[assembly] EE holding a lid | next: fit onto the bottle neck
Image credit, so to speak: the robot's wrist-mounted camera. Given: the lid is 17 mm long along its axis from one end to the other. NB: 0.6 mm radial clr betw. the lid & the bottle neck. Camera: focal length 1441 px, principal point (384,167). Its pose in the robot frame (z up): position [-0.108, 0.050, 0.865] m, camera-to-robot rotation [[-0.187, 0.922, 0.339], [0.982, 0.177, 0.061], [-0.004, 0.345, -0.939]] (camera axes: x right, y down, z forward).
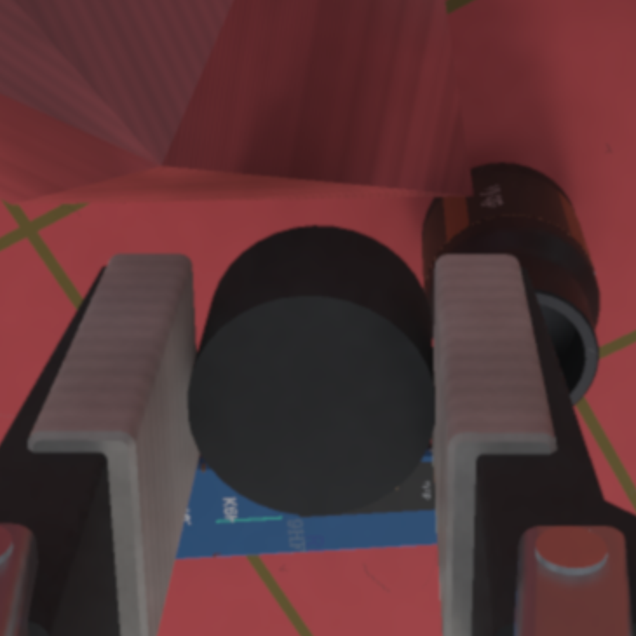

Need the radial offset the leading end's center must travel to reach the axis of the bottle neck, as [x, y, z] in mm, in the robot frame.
[6.1, 24.5, 0.0]
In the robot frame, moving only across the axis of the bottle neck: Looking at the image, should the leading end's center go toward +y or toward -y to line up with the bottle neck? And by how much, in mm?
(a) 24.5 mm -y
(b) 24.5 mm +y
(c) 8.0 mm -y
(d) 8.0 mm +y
b
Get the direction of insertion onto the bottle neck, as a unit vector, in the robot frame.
[0.00, 0.00, -1.00]
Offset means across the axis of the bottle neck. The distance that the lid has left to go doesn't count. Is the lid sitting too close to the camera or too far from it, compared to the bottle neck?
Too close
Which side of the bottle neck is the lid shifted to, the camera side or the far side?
The camera side, 11.8 mm.
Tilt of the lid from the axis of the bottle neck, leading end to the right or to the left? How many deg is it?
0°
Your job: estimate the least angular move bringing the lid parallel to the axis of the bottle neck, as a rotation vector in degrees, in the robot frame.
[0, 0, 0]
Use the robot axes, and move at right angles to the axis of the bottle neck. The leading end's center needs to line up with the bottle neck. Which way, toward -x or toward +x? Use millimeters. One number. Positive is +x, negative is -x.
6.1
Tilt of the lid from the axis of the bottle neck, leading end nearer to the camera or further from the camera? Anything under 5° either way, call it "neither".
neither
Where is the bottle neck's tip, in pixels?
(522,359)
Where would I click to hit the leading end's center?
(320,327)
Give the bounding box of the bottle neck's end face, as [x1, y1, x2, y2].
[446, 289, 599, 426]
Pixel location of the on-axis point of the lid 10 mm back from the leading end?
(315,372)
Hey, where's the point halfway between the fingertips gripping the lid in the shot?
(315,355)
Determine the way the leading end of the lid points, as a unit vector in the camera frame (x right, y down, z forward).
[0.01, -0.34, 0.94]
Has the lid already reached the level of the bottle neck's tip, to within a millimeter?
no
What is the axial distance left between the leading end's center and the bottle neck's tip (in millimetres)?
12.9
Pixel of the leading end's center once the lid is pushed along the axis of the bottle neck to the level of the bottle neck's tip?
(325,276)
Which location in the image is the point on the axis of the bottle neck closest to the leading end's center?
(533,415)
